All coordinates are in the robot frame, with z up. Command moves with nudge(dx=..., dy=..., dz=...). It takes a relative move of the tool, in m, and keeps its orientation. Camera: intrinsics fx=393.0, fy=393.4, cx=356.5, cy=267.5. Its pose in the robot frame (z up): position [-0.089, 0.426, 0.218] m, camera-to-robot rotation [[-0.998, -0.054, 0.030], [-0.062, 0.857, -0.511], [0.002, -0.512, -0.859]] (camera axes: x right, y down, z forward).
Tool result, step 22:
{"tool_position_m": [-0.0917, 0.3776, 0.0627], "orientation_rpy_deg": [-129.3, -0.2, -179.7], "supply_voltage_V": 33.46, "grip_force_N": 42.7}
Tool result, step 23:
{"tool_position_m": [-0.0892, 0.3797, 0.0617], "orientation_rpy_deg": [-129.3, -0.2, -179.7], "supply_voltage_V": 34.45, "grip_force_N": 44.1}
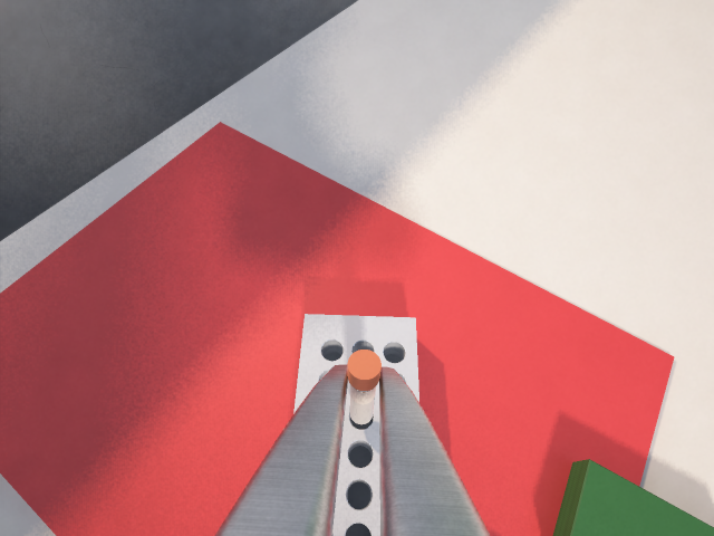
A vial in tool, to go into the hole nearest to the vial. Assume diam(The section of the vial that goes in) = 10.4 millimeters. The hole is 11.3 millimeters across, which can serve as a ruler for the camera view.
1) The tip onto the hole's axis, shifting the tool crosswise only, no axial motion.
nudge(dx=-0.0002, dy=-0.0003, dz=0.0000)
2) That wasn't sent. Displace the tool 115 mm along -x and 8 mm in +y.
nudge(dx=-0.1150, dy=0.0080, dz=0.0000)
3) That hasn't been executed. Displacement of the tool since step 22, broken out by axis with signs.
[0.0025, 0.0021, -0.0010]
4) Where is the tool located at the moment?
[-0.0892, 0.3797, 0.0617]
